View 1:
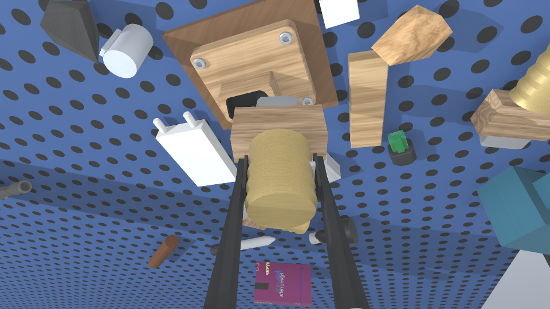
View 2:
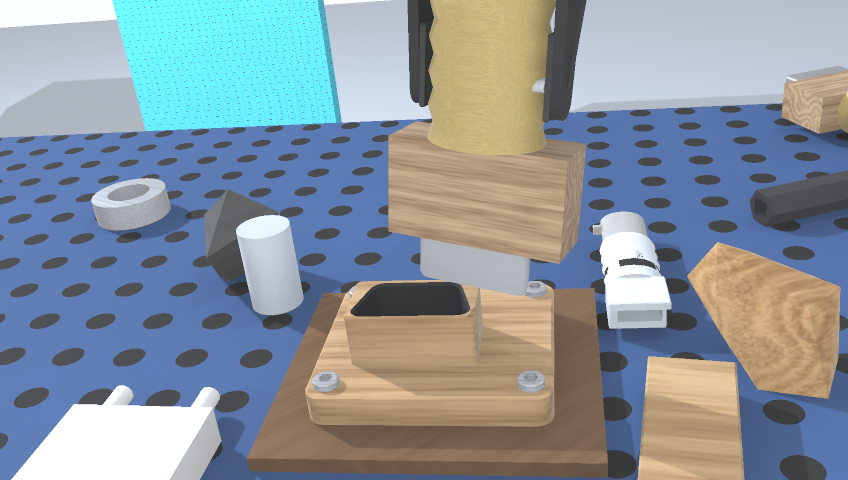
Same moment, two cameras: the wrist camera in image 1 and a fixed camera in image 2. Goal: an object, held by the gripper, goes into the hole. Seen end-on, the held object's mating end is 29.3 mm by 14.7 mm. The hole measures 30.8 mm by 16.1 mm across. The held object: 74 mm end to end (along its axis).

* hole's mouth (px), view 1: (249, 105)
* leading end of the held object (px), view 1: (278, 106)
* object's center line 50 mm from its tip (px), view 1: (280, 168)
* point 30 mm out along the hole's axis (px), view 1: (242, 141)
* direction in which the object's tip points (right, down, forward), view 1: [-0.01, -0.68, 0.73]
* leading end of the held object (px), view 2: (480, 275)
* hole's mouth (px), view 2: (412, 298)
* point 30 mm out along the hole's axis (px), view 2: (400, 197)
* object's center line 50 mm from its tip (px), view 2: (488, 86)
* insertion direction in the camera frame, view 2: [0.10, 0.89, 0.45]
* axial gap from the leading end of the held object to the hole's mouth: 7 mm
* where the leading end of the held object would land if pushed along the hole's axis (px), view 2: (482, 298)
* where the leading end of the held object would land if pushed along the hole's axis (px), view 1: (278, 98)
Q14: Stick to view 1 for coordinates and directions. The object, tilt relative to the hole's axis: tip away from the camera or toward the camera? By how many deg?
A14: away, 7°
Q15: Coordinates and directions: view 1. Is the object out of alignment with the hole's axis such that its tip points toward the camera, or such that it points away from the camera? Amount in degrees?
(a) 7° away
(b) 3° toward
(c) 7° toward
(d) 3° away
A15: a
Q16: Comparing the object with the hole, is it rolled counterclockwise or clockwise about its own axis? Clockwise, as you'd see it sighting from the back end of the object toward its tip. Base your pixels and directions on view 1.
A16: clockwise
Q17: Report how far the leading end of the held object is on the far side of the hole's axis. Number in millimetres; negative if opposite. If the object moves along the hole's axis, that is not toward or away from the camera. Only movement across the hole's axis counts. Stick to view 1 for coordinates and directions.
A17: -8
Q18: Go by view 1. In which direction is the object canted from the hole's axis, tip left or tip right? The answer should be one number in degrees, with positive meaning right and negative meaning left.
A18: -3
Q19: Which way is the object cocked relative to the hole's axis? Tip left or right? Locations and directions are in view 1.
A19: left
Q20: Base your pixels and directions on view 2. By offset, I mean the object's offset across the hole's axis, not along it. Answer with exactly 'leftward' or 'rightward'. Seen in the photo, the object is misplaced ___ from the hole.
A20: rightward
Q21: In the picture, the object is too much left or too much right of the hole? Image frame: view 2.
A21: Too much right
